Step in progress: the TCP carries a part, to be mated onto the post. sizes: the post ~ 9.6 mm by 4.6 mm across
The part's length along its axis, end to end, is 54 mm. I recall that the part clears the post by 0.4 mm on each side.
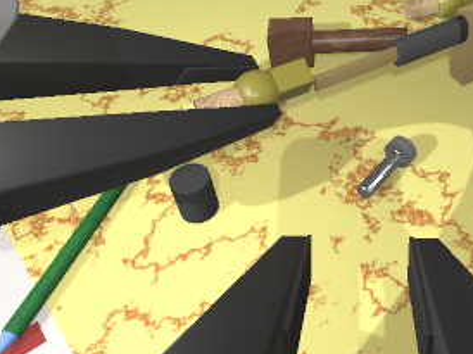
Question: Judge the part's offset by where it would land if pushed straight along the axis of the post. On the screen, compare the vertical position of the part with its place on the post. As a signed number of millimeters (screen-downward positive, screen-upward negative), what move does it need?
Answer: +5.5 mm
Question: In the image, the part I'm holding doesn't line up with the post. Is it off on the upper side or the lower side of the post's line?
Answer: upper
